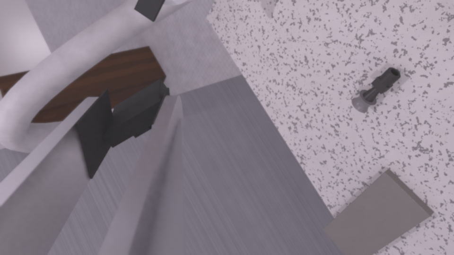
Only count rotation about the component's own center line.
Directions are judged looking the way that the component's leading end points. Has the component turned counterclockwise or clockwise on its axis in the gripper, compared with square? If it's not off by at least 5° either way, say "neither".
counterclockwise

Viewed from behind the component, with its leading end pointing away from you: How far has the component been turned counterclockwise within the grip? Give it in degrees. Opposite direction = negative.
+28

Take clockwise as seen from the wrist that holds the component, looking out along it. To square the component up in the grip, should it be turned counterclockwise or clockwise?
clockwise

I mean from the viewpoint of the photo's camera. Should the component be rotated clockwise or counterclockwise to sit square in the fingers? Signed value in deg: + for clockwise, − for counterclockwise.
+28
